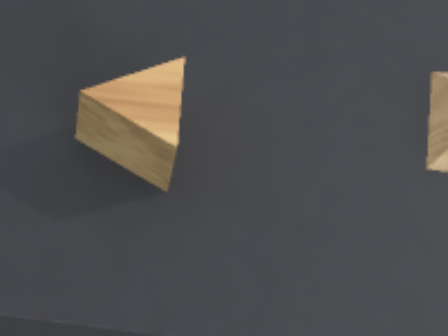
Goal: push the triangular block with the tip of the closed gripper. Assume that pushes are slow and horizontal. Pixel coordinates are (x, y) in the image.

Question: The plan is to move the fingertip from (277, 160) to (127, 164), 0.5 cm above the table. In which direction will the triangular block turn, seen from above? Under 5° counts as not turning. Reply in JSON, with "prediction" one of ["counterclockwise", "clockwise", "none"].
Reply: {"prediction": "clockwise"}

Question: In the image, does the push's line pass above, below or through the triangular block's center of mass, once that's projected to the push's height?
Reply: Below it
